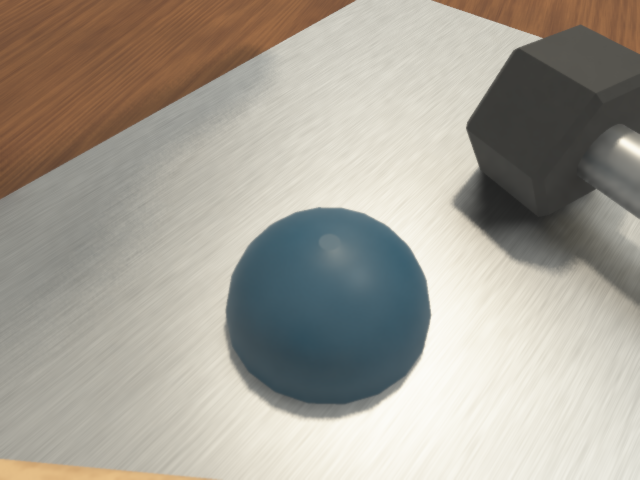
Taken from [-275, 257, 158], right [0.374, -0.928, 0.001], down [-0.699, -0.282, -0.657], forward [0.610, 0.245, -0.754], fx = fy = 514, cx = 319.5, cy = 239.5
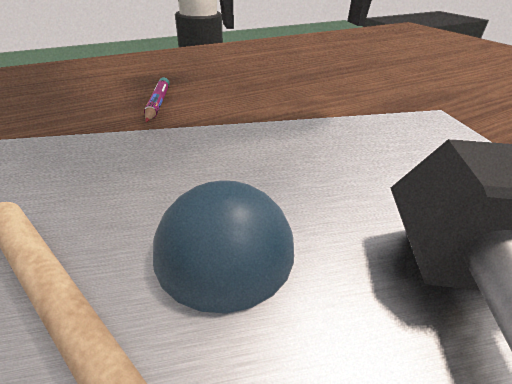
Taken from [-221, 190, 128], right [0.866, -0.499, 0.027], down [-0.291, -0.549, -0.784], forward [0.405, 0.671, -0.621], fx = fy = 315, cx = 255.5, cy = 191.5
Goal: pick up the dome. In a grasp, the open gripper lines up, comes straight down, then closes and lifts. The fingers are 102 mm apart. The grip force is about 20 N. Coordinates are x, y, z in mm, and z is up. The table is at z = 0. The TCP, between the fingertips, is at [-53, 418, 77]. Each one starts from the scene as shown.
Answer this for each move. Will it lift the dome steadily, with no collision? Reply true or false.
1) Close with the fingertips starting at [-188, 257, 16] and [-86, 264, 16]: false
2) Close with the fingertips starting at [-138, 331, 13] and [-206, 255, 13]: true
